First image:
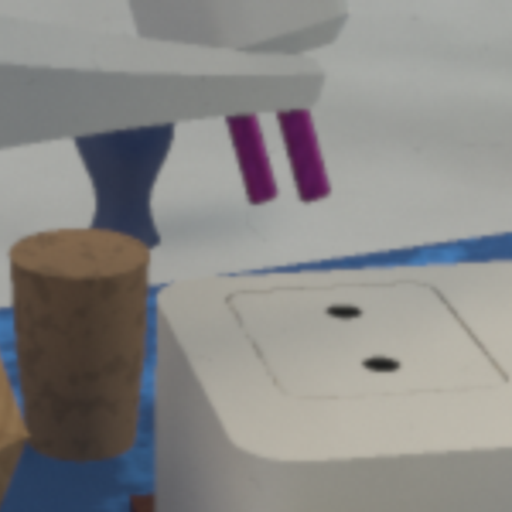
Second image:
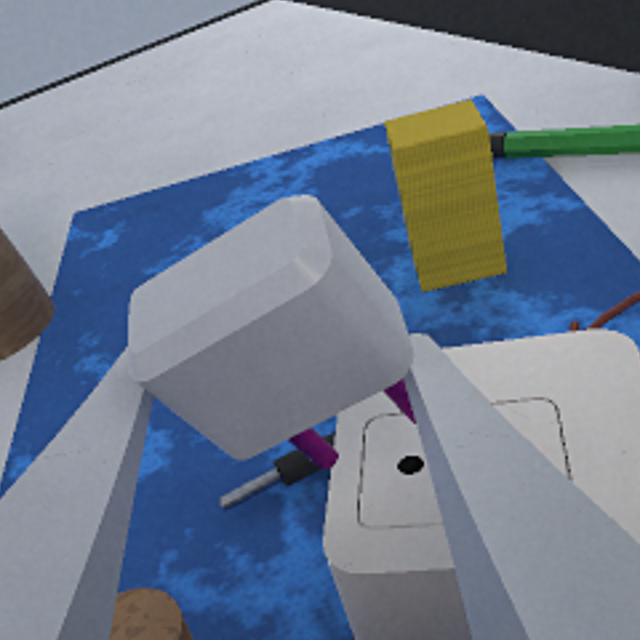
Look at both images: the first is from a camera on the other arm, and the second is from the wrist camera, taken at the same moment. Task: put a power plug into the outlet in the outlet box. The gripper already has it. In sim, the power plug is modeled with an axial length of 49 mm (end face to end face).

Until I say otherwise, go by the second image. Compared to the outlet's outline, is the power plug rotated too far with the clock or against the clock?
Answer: against
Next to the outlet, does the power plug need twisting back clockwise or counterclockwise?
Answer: clockwise
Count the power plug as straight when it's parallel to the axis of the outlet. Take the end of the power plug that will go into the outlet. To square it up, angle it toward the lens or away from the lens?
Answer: Toward the lens
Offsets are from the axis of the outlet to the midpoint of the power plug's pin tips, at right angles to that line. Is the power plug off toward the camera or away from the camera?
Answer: toward the camera
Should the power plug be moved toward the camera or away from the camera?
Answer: away from the camera
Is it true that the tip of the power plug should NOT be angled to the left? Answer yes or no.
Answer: no
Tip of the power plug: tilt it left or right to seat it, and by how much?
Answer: Left by 19°
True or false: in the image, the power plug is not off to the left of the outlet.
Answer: False
